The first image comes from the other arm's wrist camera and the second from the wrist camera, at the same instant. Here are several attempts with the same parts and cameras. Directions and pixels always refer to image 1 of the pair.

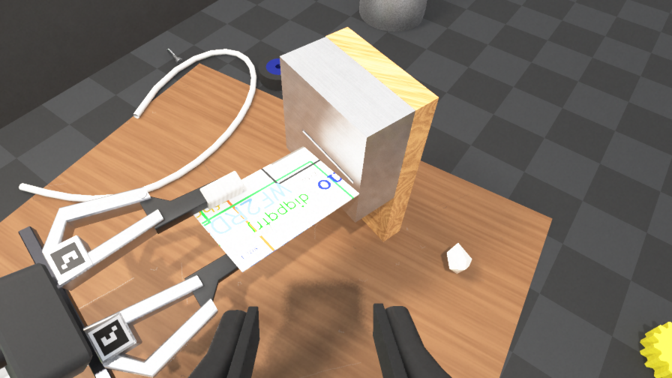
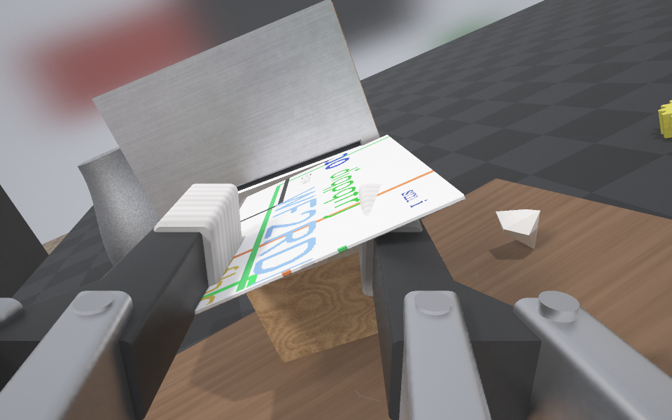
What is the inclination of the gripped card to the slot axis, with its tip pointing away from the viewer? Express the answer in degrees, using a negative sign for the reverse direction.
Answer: 7

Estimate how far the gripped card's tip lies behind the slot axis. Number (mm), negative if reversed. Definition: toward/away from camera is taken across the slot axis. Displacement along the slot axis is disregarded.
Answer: -4.5

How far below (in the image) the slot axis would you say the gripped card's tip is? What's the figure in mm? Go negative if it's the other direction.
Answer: 9.2
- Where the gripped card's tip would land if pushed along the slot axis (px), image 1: (335, 165)
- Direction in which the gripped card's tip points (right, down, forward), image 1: [0.74, -0.46, 0.49]

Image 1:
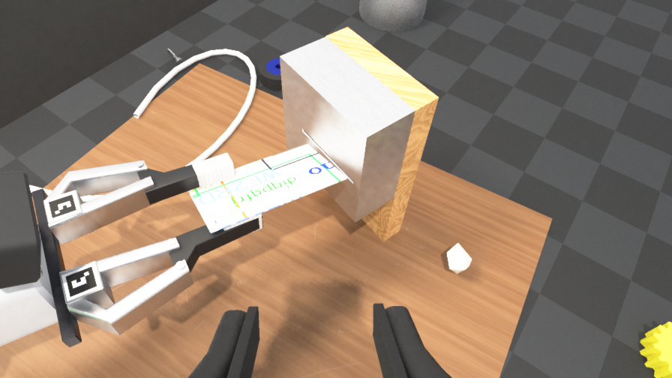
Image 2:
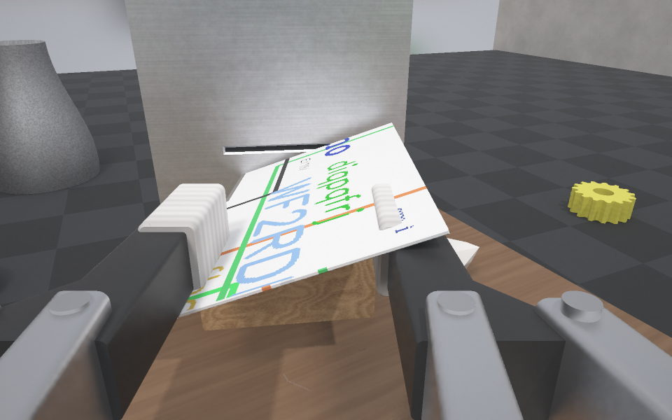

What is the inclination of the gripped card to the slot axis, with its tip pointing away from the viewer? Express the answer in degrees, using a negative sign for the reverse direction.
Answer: -1

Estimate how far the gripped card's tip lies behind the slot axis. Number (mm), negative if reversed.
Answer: -1.6

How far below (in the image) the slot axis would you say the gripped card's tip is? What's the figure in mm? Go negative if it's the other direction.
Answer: 2.5

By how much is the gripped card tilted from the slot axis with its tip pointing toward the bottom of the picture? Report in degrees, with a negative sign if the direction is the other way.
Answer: 8
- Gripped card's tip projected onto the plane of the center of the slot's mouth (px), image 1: (329, 157)
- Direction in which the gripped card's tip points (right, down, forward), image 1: [0.87, -0.35, 0.36]
